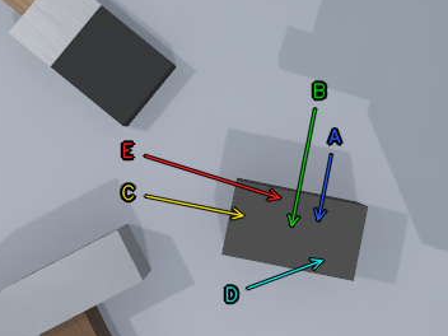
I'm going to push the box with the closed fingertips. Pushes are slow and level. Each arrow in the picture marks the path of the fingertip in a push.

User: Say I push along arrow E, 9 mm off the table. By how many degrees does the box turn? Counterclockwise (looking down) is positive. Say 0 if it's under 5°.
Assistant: -17
